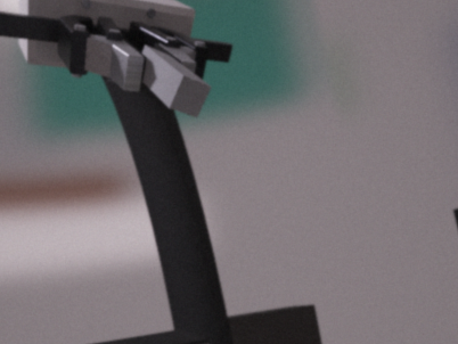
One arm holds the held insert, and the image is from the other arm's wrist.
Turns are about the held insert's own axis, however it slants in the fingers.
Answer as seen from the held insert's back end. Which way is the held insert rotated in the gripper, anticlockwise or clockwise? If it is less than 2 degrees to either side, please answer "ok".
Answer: anticlockwise
